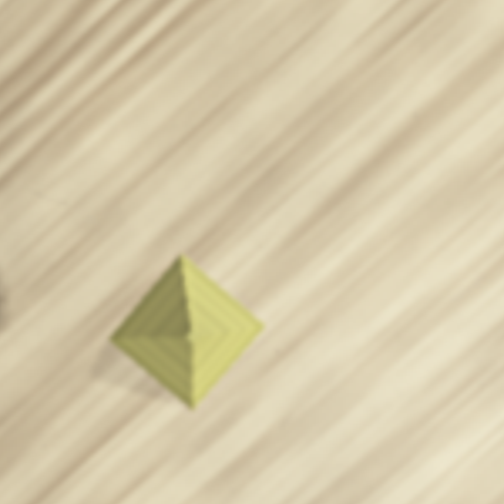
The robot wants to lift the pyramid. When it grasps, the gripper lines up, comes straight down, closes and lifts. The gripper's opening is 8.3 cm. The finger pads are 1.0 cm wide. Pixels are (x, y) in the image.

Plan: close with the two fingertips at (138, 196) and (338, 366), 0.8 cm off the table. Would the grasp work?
No.
